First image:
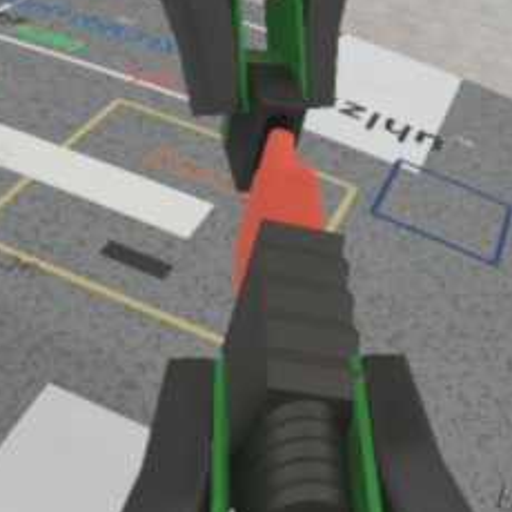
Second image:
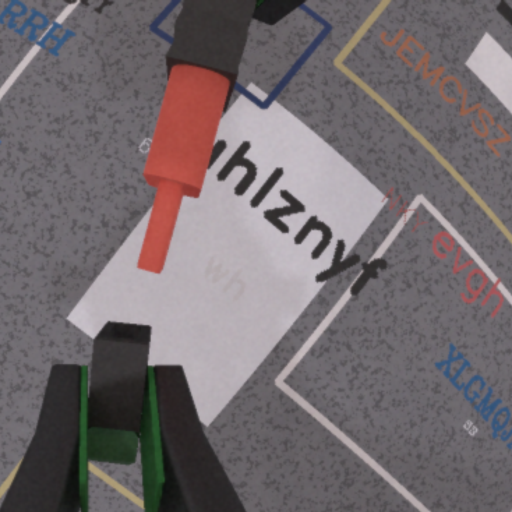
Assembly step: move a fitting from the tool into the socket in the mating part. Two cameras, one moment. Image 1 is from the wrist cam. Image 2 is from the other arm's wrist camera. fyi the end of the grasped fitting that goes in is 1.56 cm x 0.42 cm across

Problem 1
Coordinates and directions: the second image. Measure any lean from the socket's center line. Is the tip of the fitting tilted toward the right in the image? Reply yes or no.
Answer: no

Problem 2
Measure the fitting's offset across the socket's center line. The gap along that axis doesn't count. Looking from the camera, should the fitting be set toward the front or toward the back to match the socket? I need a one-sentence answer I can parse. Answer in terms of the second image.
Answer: It should be set toward the back.

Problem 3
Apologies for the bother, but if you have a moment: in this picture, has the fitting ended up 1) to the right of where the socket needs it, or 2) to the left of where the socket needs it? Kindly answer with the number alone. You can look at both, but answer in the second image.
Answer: 1
